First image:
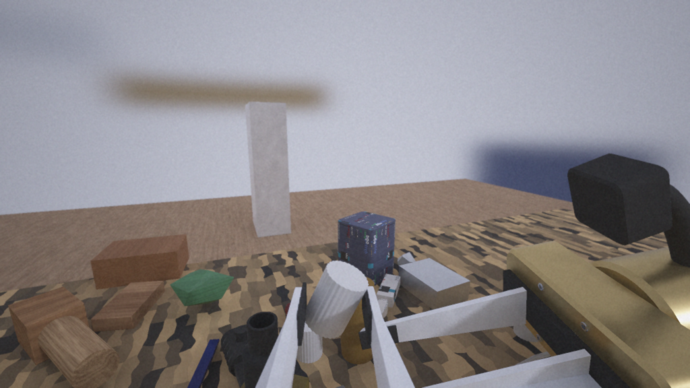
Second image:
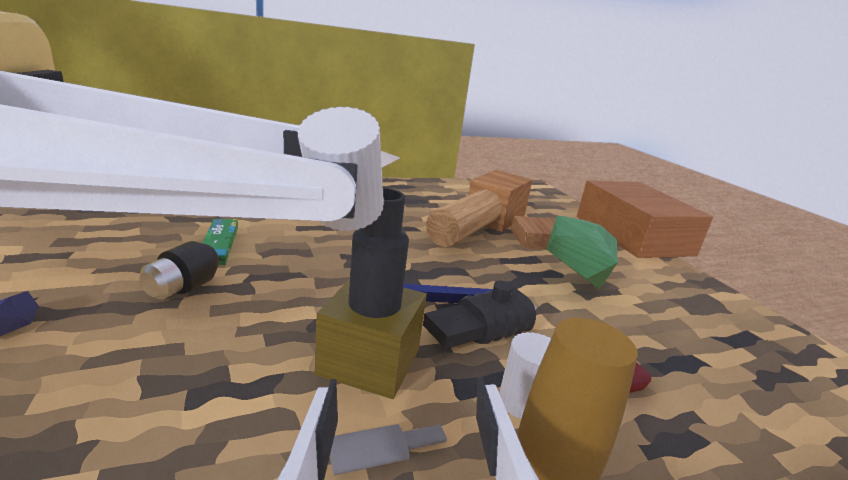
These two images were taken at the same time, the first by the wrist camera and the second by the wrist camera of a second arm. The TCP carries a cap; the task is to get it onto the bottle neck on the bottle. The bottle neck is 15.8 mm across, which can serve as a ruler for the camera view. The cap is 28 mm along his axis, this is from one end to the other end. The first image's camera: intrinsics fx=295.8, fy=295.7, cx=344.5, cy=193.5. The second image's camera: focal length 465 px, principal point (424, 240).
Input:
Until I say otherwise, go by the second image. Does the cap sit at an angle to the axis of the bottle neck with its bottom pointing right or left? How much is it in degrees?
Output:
7° right
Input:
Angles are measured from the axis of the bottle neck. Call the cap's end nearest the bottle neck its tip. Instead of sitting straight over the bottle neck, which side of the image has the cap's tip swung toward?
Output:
Right
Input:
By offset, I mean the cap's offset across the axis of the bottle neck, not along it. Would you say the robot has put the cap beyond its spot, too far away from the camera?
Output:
No
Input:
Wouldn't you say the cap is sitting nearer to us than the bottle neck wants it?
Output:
Yes
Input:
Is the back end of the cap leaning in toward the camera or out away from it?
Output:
toward
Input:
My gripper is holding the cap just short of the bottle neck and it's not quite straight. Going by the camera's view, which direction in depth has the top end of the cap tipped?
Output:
Toward the camera
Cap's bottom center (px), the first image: (324, 320)
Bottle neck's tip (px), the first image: (262, 320)
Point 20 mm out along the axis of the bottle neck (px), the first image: (259, 285)
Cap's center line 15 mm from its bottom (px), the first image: (336, 297)
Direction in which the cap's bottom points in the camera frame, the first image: [-0.41, 0.87, 0.28]
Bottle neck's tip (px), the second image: (384, 194)
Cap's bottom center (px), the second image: (348, 205)
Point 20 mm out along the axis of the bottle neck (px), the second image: (389, 142)
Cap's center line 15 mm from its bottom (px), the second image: (343, 168)
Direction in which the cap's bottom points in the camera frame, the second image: [-0.03, 0.67, 0.74]
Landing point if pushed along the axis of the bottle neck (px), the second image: (347, 224)
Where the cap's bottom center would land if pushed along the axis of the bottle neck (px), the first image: (324, 331)
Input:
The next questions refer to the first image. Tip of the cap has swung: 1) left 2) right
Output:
1
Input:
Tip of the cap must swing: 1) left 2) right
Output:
2
